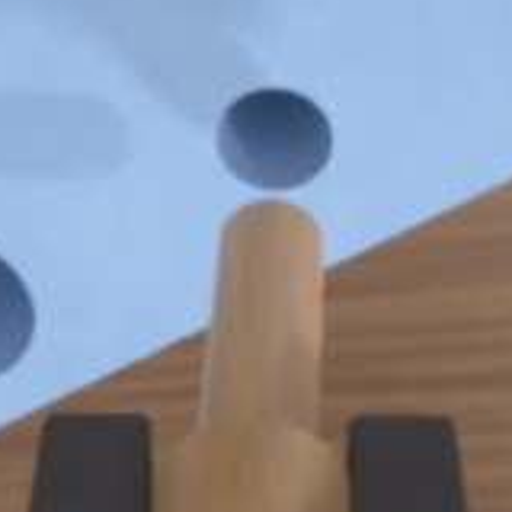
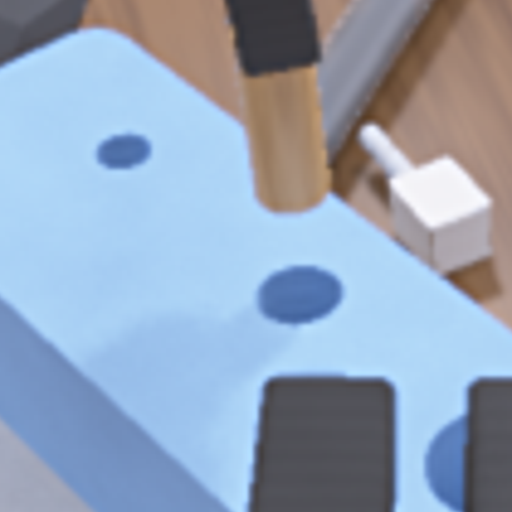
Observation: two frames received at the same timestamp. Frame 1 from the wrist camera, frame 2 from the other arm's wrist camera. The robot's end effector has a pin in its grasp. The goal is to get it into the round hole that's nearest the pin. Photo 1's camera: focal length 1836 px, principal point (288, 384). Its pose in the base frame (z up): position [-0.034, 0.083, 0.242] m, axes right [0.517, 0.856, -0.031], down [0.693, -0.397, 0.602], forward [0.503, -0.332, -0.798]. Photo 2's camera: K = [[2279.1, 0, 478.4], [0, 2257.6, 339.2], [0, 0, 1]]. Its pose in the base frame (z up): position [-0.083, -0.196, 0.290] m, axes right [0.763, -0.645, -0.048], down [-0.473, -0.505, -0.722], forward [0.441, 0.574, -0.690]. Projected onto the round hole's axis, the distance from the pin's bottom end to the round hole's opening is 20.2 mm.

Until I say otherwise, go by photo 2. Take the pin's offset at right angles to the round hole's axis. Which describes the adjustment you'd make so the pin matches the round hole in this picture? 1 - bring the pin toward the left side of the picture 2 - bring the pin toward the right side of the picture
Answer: 1
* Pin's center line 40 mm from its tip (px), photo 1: (254, 488)
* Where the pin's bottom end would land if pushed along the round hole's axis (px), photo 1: (277, 148)
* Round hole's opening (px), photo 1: (274, 140)
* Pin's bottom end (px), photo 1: (271, 243)
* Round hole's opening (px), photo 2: (299, 294)
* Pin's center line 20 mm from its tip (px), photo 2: (277, 81)
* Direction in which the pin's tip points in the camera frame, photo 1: [0.03, -0.60, 0.80]
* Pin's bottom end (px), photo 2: (291, 190)
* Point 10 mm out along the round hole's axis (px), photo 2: (292, 245)

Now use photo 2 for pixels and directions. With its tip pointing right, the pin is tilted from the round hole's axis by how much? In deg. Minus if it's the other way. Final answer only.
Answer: 0
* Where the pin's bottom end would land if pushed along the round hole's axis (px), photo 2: (305, 292)

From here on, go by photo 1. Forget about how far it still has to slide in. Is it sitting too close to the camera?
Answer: No

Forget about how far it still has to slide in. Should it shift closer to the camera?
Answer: Yes
